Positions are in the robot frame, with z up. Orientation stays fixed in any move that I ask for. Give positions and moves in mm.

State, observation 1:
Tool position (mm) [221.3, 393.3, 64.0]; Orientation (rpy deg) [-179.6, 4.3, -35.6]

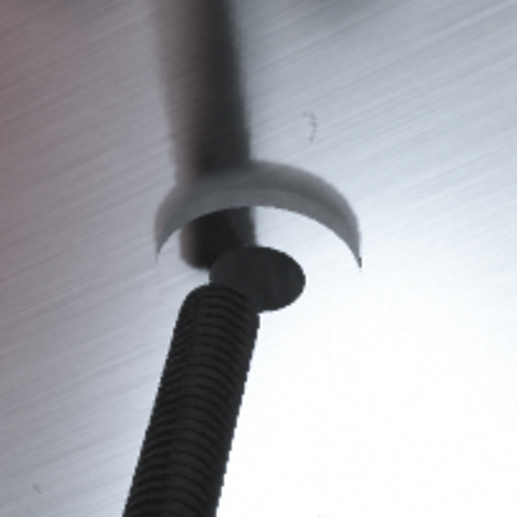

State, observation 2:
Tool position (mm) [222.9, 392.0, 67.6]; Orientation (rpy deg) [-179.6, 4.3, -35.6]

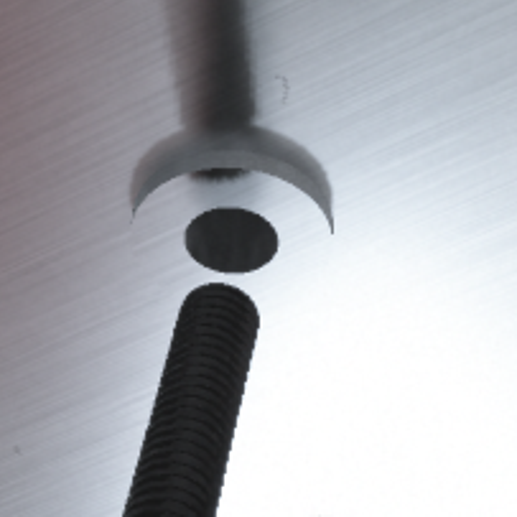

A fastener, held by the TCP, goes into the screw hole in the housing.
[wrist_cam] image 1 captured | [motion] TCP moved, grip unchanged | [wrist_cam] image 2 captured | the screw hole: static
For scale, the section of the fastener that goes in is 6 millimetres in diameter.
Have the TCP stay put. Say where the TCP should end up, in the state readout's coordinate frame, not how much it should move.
[222.9, 392.0, 67.6]
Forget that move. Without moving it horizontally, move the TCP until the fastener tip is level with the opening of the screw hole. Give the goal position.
[222.9, 392.0, 61.6]
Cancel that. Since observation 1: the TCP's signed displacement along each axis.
[1.6, -1.3, 3.6]
